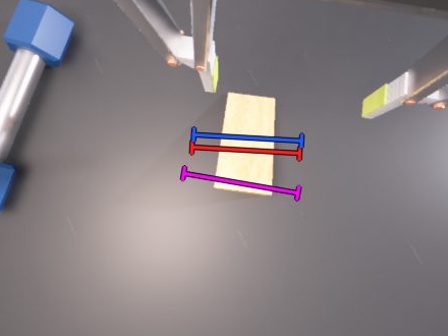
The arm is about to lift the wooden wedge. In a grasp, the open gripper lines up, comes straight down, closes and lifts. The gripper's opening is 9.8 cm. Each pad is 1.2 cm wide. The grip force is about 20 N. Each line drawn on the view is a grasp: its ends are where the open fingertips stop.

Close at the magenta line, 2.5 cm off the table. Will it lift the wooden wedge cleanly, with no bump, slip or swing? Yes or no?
Yes
